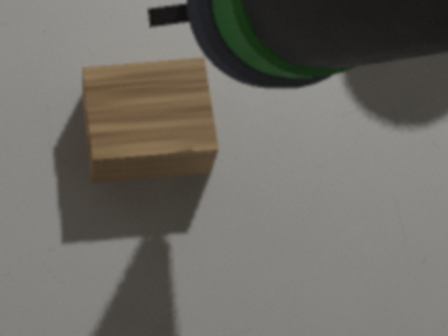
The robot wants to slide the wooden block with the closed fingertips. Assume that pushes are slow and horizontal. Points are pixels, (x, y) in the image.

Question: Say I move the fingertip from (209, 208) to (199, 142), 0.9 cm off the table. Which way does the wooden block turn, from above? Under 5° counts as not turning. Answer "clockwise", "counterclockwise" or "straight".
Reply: counterclockwise
